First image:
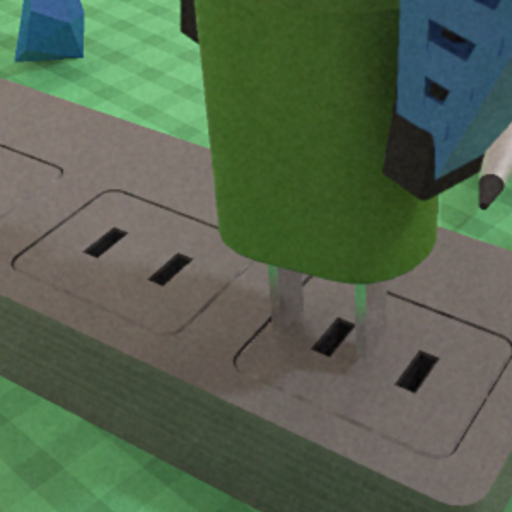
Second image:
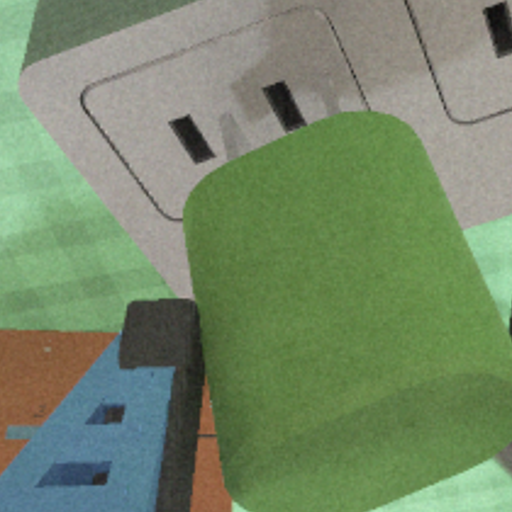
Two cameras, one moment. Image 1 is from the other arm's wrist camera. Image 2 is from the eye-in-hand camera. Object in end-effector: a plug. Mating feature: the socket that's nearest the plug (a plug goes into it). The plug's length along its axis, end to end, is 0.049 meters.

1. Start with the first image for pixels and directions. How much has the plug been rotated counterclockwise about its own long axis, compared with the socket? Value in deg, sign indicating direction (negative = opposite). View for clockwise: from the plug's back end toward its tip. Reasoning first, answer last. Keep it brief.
Across its tip, its midline runs from [284, 320] to [376, 347]
Matched to the socket, that would run from [284, 320] to [375, 348]
So it's rolled about 2° counterclockwise
Answer: 2

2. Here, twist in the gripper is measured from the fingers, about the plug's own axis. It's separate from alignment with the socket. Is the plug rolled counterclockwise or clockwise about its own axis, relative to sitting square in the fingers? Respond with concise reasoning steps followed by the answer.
Across its tip, its midline runs from [284, 320] to [376, 347]
Square in the fingers, that would run from [294, 312] to [365, 356]
So it's rolled about 20° counterclockwise
Answer: Counterclockwise

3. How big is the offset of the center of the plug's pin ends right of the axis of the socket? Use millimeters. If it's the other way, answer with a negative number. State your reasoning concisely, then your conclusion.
Tip at [328, 333], socket at [374, 353]
Gap along the axis ≈ 1.9 mm
Pushed straight in, it lands at [328, 343]
Its miss has a component of 47.3 px left
Scale that way ≈ 7.32 px/mm
Offset = 47.3 / 7.32 = 6.5 mm
Answer: -6.5

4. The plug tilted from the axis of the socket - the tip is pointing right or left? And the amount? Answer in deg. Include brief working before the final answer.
Tip at [328, 333]
30 mm back along its center line: [322, 132]
If it were straight, that would be at [341, 144]
The difference has a component of 20.9 px left
At about 8.49 px/mm, that's 20.9 / 8.49 = 2.5 mm
Its back end leans asin(2.5 / 30) = 5° that way, so its tip points right
Answer: 5° right

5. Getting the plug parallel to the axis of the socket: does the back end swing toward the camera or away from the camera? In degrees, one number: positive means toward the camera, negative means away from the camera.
6

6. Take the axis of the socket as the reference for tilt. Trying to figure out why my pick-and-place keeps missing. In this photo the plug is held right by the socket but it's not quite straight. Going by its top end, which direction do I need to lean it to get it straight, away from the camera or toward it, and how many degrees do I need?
Toward the camera, 6°
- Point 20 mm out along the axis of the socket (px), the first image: [387, 236]
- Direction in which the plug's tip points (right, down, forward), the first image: [0.07, 0.83, 0.55]
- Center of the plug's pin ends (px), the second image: [280, 106]
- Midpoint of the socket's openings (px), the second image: [238, 123]
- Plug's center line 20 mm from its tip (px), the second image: [314, 220]
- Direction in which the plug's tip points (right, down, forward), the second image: [-0.24, -0.68, 0.69]
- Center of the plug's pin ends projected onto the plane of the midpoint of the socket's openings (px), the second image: [279, 97]
